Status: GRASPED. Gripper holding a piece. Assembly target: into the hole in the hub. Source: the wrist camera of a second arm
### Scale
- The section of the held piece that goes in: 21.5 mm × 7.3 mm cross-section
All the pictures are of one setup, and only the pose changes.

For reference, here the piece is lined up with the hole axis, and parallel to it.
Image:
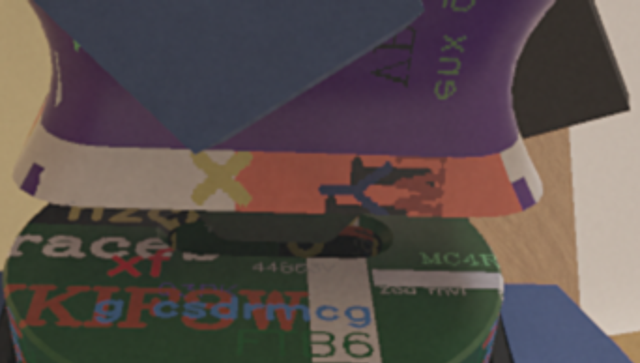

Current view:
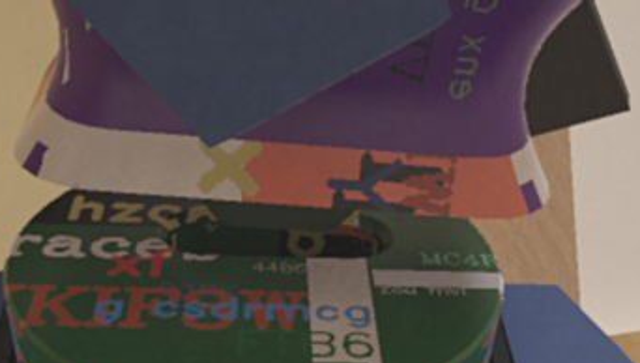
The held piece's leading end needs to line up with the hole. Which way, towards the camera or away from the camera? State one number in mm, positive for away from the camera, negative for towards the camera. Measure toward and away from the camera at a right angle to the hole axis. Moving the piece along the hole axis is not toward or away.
0.0
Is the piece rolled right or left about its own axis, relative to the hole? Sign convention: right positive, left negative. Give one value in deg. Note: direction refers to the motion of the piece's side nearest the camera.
0
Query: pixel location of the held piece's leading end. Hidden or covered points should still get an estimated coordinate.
(276, 218)
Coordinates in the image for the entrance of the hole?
(275, 232)

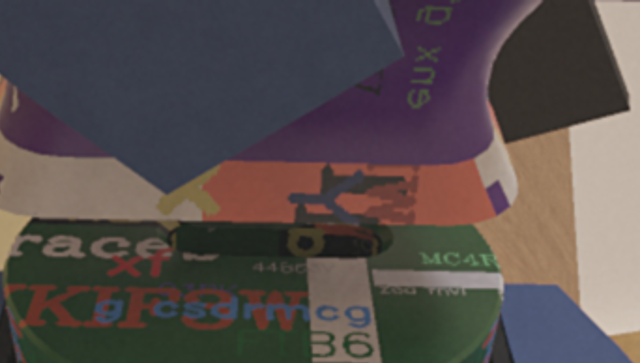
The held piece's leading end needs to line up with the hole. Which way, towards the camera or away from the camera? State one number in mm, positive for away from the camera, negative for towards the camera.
+1.0
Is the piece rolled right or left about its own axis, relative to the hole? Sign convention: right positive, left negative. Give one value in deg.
+2
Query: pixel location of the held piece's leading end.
(245, 215)
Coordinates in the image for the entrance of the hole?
(275, 232)

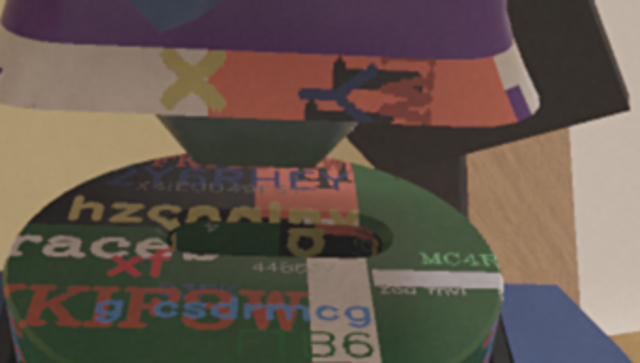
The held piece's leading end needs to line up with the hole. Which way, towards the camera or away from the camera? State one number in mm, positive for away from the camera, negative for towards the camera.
+0.1
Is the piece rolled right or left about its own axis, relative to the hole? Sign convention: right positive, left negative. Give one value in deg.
0
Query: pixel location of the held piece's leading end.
(255, 157)
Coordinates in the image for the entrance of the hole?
(275, 232)

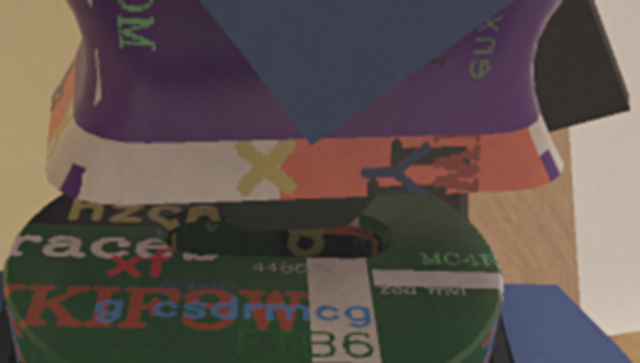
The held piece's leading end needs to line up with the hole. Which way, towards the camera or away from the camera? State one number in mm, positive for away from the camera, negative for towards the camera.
-1.8
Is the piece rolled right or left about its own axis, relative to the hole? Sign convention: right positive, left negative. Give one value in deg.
+8
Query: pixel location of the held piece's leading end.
(292, 219)
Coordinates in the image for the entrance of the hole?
(275, 232)
